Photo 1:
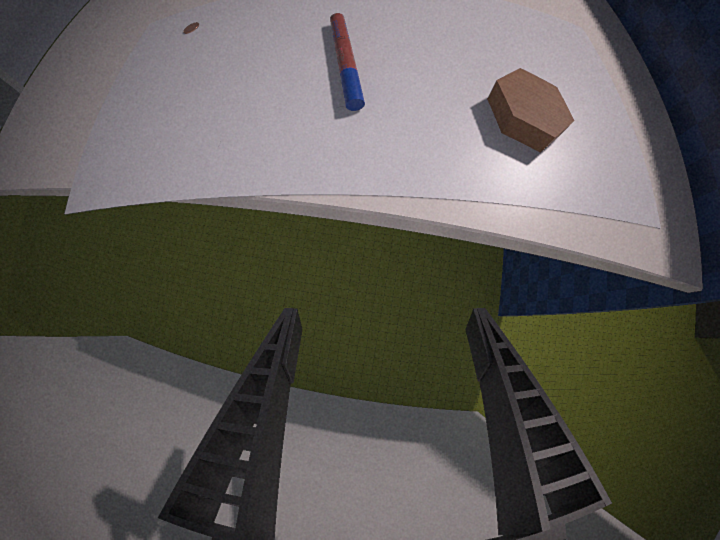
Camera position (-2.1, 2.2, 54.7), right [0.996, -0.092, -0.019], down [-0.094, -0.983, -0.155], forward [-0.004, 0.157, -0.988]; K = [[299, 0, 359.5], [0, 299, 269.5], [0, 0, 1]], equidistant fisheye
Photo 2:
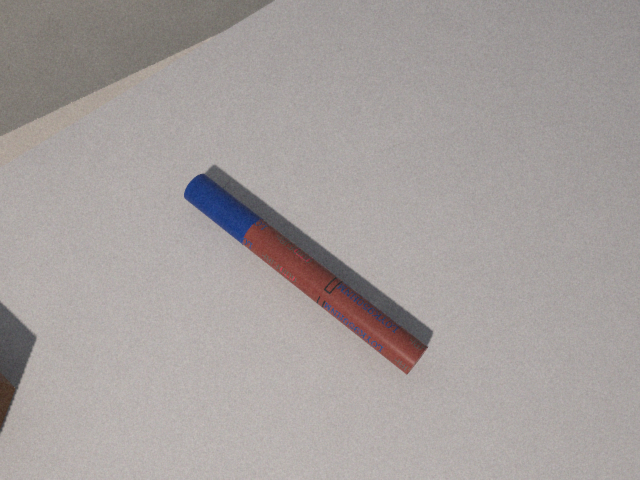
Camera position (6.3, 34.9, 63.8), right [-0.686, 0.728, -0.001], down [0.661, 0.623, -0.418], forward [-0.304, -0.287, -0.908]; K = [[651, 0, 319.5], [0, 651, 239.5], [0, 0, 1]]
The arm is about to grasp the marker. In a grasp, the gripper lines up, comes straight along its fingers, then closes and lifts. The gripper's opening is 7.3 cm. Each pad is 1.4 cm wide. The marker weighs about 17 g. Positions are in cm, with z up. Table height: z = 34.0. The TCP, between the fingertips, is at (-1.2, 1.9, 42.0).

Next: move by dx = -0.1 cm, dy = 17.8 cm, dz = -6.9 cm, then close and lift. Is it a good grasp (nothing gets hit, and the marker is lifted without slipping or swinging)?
Yes

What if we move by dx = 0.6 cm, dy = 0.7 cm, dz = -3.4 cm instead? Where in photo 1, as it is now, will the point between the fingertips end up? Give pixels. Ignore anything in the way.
(391, 306)

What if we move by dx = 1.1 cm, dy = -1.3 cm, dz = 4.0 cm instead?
(438, 362)

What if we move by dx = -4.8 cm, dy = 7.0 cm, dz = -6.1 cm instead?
(297, 220)

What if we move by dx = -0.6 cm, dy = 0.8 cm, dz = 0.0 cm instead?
(370, 302)
